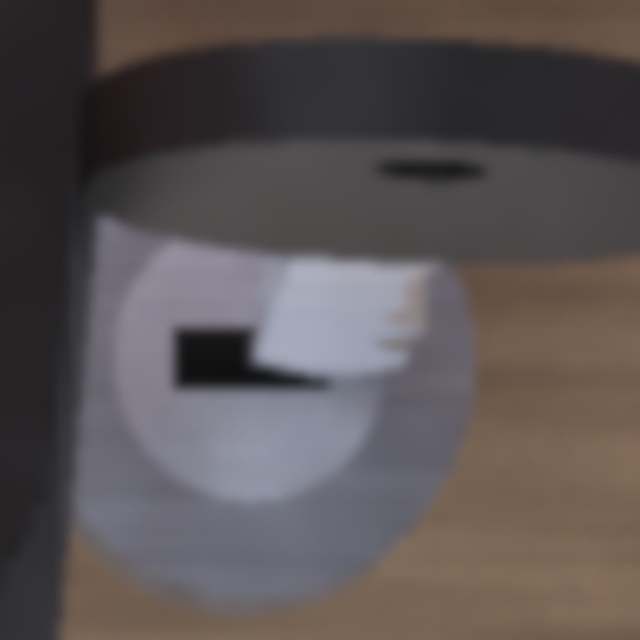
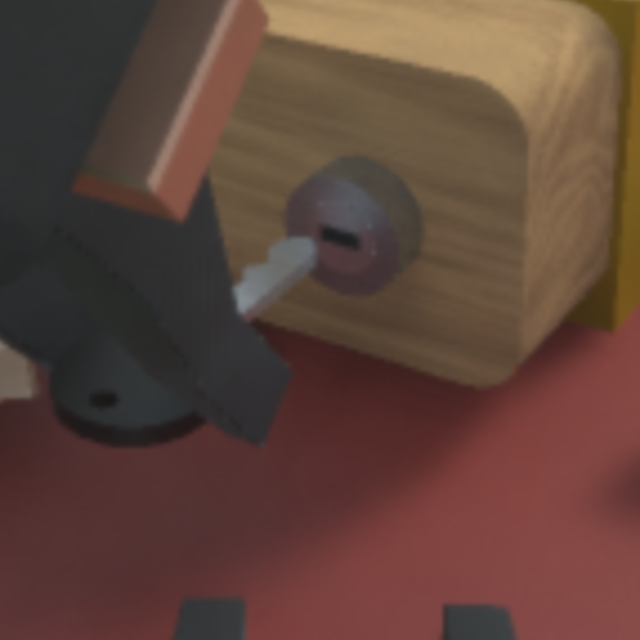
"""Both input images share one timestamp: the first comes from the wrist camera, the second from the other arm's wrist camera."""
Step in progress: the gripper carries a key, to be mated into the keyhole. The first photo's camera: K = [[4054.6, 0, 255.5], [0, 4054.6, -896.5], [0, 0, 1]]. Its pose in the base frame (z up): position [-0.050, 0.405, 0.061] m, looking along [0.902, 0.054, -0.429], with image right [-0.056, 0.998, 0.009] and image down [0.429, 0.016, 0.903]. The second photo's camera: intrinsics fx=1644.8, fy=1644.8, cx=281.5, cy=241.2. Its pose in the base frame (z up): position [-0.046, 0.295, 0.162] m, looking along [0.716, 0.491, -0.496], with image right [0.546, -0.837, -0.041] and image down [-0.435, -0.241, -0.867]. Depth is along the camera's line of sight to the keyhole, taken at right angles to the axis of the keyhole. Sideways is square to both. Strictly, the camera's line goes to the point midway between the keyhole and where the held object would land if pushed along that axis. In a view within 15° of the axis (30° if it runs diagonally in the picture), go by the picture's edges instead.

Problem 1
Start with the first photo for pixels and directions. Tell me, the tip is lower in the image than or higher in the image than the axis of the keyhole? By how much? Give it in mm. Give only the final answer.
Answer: Lower, 0.1 mm
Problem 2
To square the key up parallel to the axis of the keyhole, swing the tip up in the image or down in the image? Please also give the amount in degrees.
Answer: 0°
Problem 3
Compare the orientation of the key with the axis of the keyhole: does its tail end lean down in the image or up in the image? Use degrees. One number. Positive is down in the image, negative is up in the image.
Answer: 0
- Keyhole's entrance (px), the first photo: (250, 357)
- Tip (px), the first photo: (325, 345)
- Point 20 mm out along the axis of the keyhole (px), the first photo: (276, 287)
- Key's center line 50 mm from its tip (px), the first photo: (427, 127)
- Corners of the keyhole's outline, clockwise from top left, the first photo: (172, 325), (327, 325), (328, 389), (172, 389)
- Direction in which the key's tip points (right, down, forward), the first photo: [-0.06, 0.43, 0.90]
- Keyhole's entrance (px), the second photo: (340, 237)
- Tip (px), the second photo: (307, 244)
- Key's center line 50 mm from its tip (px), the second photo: (111, 404)
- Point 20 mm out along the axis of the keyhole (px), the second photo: (271, 295)
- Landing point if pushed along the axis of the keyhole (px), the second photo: (322, 232)
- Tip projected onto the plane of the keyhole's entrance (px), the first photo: (318, 360)
